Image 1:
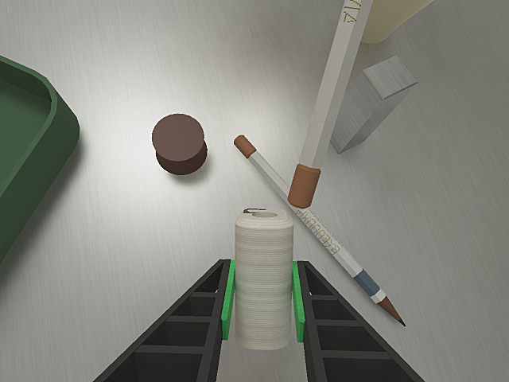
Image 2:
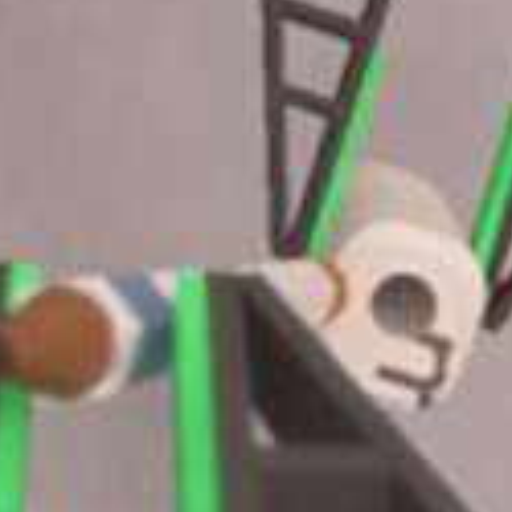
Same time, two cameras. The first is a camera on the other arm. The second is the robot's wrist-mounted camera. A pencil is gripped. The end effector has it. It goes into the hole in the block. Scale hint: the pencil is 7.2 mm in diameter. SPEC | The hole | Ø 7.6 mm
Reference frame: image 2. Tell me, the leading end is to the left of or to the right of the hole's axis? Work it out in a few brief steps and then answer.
Leading end at (317, 291), hole at (403, 306)
Gap along the axis ≈ 2.9 mm
Pushed straight in, it lands at (316, 284)
Its miss has a component of 87.8 px to the left
Scale that way ≈ 9.06 px/mm
Offset = 87.8 / 9.06 = 9.7 mm
So: left

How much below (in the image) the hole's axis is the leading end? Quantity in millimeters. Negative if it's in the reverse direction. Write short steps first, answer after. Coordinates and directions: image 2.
Leading end at (317, 291), hole at (403, 306)
Gap along the axis ≈ 2.9 mm
Pushed straight in, it lands at (316, 284)
Its miss has a component of 19.6 px toward the top of the picture
Scale that way ≈ 8.81 px/mm
Offset = 19.6 / 8.81 = 2.2 mm
So: -2.2

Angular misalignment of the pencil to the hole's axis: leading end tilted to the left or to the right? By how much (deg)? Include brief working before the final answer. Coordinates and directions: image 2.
Leading end at (317, 291)
50 mm back along its center line: (243, 306)
If it were straight, that would be at (343, 442)
The difference has a component of 99.8 px to the left
At about 11.97 px/mm, that's 99.8 / 11.97 = 8.3 mm
Its rear end leans asin(8.3 / 50) = 10° that way, so its leading end points to the right
So: right, 10°

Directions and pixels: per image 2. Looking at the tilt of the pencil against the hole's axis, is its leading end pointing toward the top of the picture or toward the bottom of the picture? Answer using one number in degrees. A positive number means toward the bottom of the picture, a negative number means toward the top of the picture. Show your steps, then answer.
Leading end at (317, 291)
50 mm back along its center line: (243, 306)
If it were straight, that would be at (343, 442)
The difference has a component of 127.2 px toward the top of the picture
At about 11.64 px/mm, that's 127.2 / 11.64 = 10.9 mm
Its rear end leans asin(10.9 / 50) = 13° that way, so its leading end points toward the bottom of the picture
So: 13
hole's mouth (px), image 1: (264, 214)
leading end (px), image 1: (298, 205)
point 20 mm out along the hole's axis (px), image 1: (265, 147)
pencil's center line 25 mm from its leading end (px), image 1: (322, 123)
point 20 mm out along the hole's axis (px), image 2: (421, 357)
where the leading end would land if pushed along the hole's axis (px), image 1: (297, 214)

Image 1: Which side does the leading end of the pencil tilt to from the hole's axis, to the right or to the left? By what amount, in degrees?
left, 14°

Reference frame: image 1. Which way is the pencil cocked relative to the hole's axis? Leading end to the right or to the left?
left

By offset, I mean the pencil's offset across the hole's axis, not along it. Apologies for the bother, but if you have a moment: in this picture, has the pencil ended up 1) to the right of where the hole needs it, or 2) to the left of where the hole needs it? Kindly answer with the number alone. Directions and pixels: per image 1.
1

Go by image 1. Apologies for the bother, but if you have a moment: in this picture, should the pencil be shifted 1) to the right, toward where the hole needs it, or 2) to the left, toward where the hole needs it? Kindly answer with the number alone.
2
